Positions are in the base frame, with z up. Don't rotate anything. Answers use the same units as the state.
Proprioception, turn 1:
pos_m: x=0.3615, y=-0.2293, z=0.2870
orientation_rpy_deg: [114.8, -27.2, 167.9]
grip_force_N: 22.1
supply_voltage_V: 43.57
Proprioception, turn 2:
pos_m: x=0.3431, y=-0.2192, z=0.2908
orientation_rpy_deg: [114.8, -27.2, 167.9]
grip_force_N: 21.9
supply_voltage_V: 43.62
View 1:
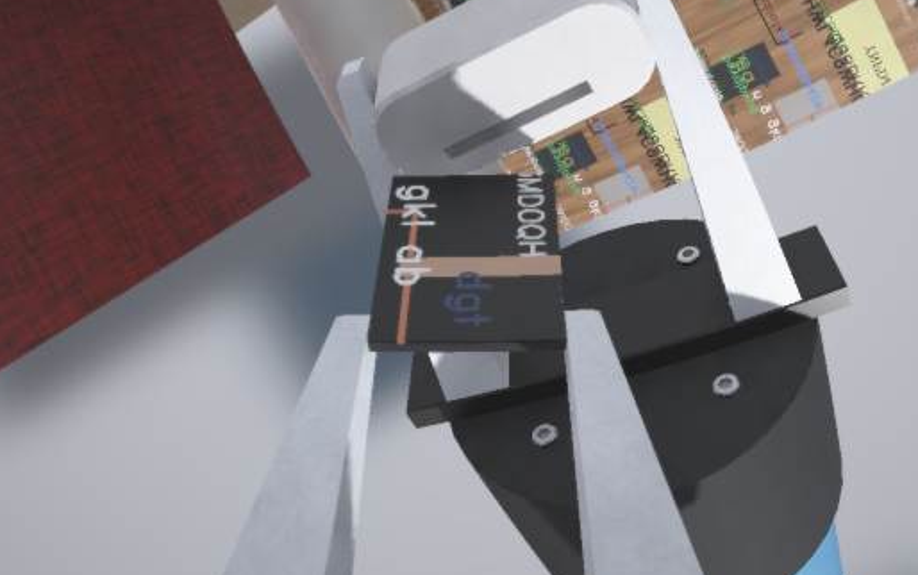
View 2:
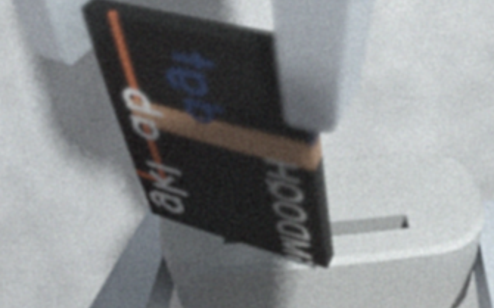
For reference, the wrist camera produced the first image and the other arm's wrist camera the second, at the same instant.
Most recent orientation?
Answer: [114.8, -27.2, 167.9]

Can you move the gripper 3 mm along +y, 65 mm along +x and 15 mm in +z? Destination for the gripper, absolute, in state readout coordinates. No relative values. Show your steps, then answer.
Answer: Now at x=0.3431, y=-0.2192, z=0.2908
Move by x=0.0650, y=0.0030, z=0.0150
x: 0.3431 + 0.0650 = 0.4081
y: -0.2192 + 0.0030 = -0.2162
z: 0.2908 + 0.0150 = 0.3058
=> x=0.4081, y=-0.2162, z=0.3058
